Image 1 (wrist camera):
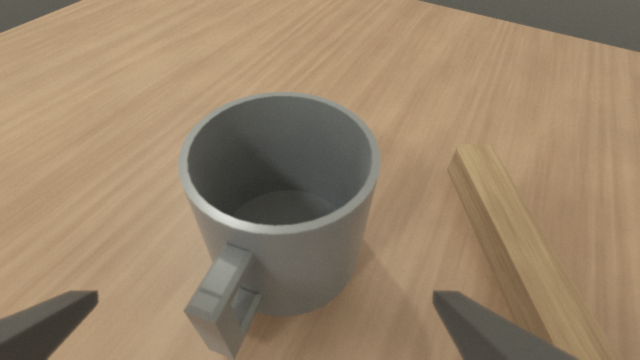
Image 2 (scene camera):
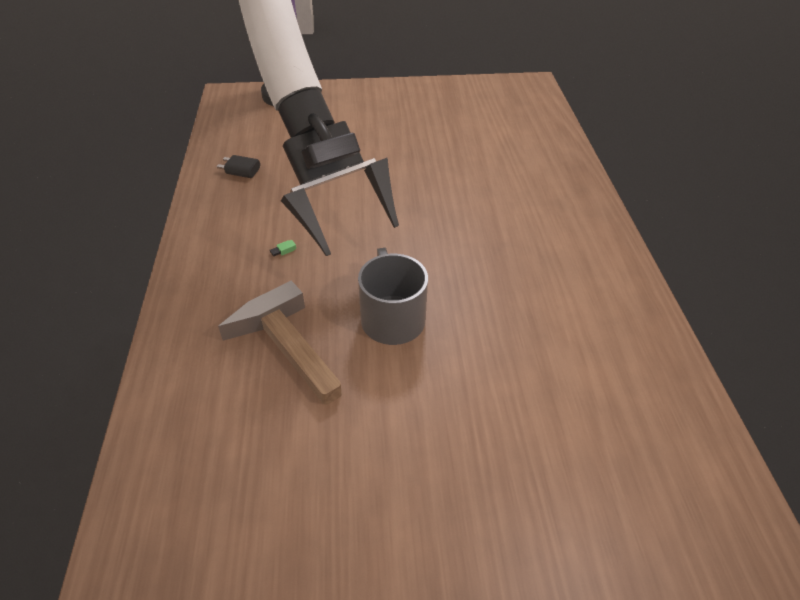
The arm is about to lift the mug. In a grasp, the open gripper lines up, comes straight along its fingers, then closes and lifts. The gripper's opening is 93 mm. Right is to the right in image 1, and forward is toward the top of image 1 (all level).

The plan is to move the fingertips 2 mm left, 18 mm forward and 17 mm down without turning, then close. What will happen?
The fingers miss it, and close on air.

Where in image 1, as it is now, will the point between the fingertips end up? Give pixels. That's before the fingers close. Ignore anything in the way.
(272, 265)
